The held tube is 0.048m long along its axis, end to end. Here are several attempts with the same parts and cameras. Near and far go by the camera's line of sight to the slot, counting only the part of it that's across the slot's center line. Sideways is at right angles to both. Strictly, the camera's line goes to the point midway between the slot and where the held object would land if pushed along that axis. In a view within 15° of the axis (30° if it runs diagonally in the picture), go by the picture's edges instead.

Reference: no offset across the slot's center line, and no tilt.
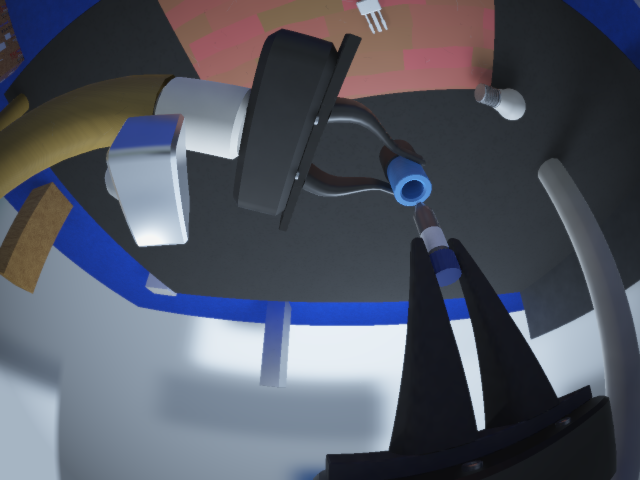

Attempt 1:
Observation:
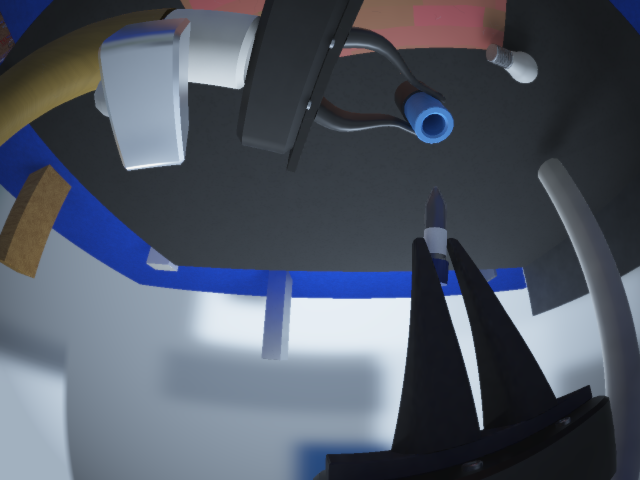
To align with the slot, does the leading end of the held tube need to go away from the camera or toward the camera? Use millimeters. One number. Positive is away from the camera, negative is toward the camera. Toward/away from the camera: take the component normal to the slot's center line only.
-15.0

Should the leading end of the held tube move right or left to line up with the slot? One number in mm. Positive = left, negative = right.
-15.7

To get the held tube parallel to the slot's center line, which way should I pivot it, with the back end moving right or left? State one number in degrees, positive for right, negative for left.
+21

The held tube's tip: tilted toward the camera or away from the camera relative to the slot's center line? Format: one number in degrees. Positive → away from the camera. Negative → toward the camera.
-10
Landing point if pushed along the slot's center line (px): (422, 158)

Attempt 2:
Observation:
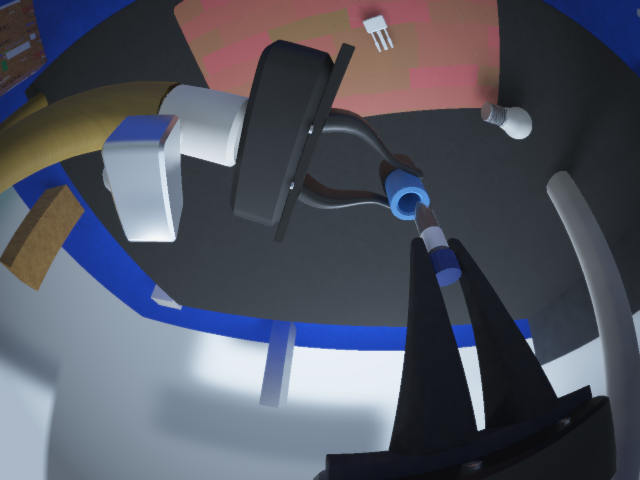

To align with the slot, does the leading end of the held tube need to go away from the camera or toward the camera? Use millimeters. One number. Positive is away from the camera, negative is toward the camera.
+1.1

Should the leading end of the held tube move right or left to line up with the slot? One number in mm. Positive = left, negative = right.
+4.5

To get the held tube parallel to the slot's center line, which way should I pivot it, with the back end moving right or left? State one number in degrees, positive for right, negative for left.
0

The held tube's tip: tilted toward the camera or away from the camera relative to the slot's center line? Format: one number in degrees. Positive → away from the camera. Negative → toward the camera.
-6
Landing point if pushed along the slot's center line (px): (417, 199)

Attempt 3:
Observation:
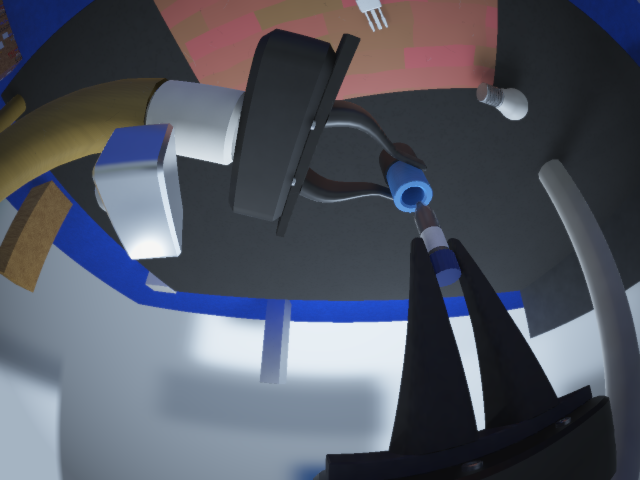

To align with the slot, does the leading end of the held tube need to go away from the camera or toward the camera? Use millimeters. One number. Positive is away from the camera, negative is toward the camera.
0.0

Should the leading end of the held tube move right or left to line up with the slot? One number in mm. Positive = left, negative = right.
+1.6

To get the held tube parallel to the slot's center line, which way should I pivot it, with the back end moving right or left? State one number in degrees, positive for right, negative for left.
0

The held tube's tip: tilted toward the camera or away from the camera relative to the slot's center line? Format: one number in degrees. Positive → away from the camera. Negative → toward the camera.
0
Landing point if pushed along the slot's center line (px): (416, 196)

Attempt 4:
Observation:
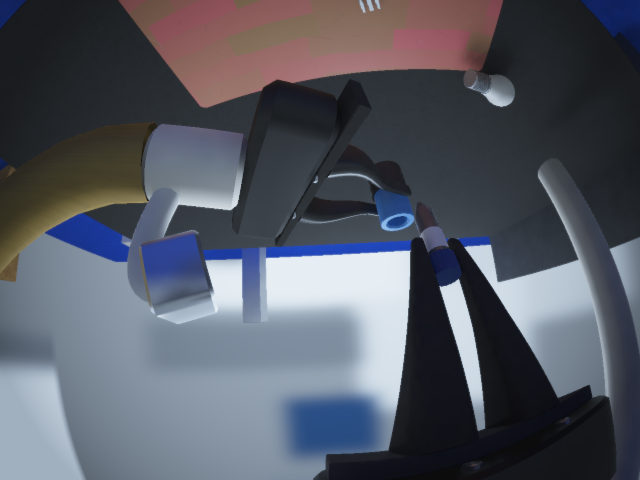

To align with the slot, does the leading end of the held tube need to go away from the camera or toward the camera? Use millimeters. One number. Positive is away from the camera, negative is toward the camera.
+26.0

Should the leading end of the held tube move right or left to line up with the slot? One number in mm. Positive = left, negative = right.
+15.1

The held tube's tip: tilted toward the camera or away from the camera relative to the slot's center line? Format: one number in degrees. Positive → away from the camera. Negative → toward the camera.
+18
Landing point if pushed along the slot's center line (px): (415, 194)

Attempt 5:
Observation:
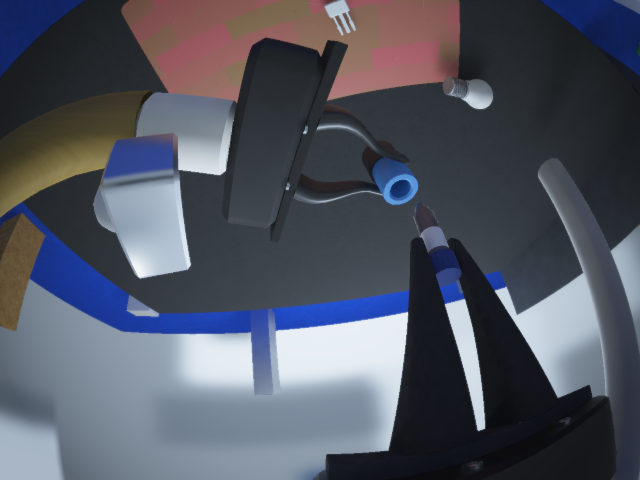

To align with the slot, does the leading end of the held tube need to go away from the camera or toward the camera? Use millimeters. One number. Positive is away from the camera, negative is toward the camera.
+1.3

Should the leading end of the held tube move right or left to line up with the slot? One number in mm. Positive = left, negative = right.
+4.3

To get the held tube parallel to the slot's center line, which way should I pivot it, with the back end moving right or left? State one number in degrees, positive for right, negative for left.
+7
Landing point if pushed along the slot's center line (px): (406, 184)

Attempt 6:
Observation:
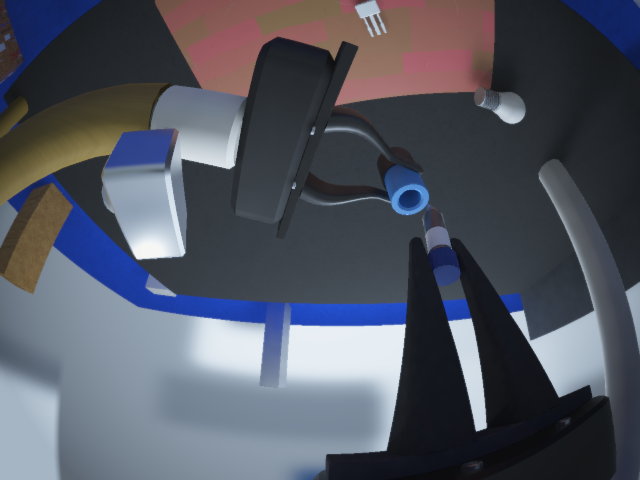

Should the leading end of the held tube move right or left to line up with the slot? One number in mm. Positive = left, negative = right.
+8.6

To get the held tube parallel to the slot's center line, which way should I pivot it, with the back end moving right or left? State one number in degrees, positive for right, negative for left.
+7

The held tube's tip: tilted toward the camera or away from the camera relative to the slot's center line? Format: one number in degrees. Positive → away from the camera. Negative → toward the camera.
+8
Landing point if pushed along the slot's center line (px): (425, 197)
